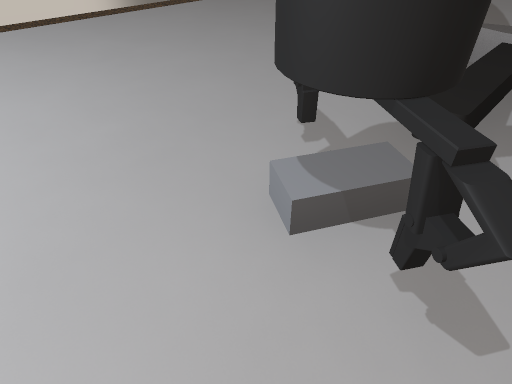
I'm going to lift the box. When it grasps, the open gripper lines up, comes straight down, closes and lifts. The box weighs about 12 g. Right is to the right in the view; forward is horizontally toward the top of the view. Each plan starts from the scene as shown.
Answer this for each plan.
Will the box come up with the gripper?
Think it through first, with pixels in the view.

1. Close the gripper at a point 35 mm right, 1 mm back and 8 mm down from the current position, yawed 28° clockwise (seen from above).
Open fingertips: [415, 264] and [403, 135]
Their height above the table: 8 mm
Way in: clear.
The fingers overlap it by 14 mm from their tips.
They only catch its edge, so the first finger pushes it aside.
Answer: No.

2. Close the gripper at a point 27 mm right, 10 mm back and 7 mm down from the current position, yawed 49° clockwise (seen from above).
Open fingertips: [354, 264] and [430, 148]
Their height above the table: 9 mm
Way in: clear.
The fingers overlap it by 13 mm from their tips.
They meet a corner or a slope.
That's too steep for friction to hold.
Answer: No.

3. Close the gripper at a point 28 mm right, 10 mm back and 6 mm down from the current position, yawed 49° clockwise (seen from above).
Open fingertips: [358, 263] and [433, 147]
Their height above the table: 10 mm
Way in: clear.
The fingers overlap it by 12 mm from their tips.
They meet a corner or a slope.
That's too steep for friction to hold.
Answer: No.

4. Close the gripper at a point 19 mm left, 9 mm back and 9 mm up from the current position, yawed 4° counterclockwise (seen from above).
Open fingertips: [273, 117] and [371, 251]
Their height above the table: 25 mm
Way in: clear.
Between the pads: nothing. They close 3 mm short of it.
Answer: No.

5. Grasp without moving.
Open fingertips: [308, 122] and [399, 250]
Their height above the table: 16 mm
Way in: clear.
The fingers overlap it by 6 mm from their tips.
Width at the pads: 32 mm
Once gripped, the pads press on it head-on.
Weight: about 12 g
Center of mass: [341, 185], 2 mm horizontally from the middle of where it's gripped
The pads can hold that.
Answer: Yes.

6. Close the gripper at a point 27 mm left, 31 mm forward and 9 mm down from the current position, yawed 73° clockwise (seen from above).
Open fingertips: [200, 180] and [354, 131]
Their height above the table: 7 mm
Way in: clear.
Between the pads: nothing. They close 15 mm to the side of it.
Answer: No.
